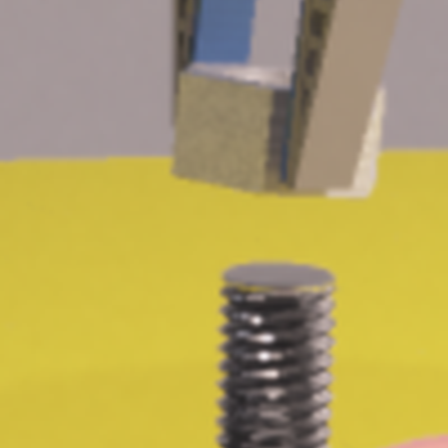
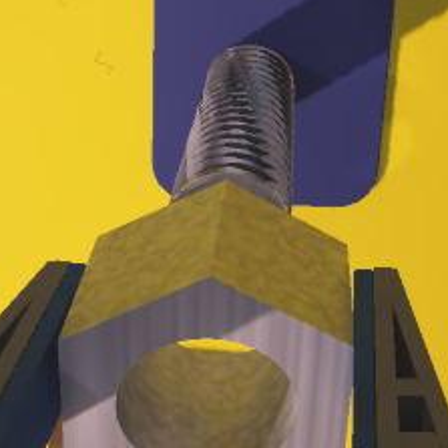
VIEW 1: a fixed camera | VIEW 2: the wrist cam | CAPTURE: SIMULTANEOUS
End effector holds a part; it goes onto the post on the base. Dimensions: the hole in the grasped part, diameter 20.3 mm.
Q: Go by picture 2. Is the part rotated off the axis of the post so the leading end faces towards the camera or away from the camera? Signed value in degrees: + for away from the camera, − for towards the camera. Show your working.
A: If it were straight, the part would be seen about 39° from end-on
It's seen about 43° from end-on
Its tail end leans 43 - 39 = 4° away from the camera, so its leading end points towards the camera
So: -4
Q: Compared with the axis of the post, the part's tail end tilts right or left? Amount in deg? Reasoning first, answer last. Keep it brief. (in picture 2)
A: Leading end at (222, 295)
10 mm back along its center line: (213, 357)
If it were straight, that would be at (213, 352)
The difference has a component of 1.1 px right
At about 8.32 px/mm, that's 1.1 / 8.32 = 0.1 mm
Its tail end leans asin(0.1 / 10) = 1° that way, so its leading end points left
So: right, 1 degree
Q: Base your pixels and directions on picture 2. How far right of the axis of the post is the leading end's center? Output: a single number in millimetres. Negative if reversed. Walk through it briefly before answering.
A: Leading end at (222, 295), post at (227, 231)
Gap along the axis ≈ 15.6 mm
Pushed straight on, it lands at (232, 226)
Its miss has a component of 4.1 px right
Scale that way ≈ 6.54 px/mm
Offset = 4.1 / 6.54 = 0.6 mm
So: 0.6
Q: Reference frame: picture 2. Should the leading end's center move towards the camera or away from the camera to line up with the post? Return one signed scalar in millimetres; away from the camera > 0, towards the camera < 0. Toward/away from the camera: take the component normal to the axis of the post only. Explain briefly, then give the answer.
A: Picture 2: leading end at (222, 295), post at (227, 231)
Picture 1: leading end at (274, 180), post at (278, 273)
Let g be the gap along the axis, d the offset away from picture 2's camera, and s the offset to the right in picture 2
s ≈ 0.6 mm
In picture 2 it looks 8.1 mm out along the axis: 0.57 g + 0.82 d = 8.1
In picture 1 it looks 15.3 mm out along the axis: 0.98 g + 0.07 d + 0.2 s = 15.3
Solving: g = 15.6 mm, d = -0.9 mm
So: 0.9
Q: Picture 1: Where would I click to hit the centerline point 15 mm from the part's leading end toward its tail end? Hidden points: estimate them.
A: (283, 90)
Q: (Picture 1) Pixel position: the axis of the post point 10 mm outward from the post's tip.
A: (280, 214)
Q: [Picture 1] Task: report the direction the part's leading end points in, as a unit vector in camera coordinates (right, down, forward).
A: [-0.10, 0.98, 0.17]
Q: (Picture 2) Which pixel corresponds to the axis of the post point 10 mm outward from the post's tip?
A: (220, 273)
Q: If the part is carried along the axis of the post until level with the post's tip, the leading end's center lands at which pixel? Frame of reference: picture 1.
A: (271, 272)
